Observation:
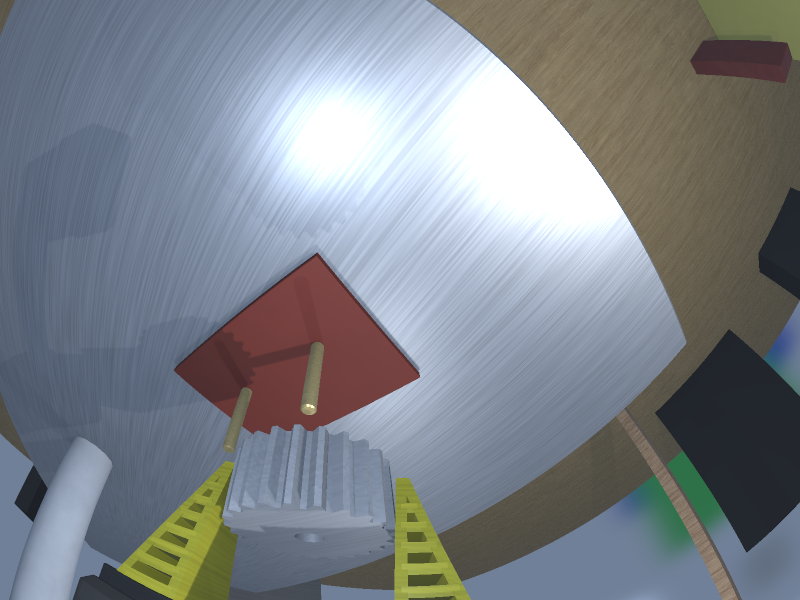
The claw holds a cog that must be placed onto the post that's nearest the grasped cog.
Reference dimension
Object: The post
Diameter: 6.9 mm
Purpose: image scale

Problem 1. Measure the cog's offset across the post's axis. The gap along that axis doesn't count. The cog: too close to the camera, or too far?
Too close
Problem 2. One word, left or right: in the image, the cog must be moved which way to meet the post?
left
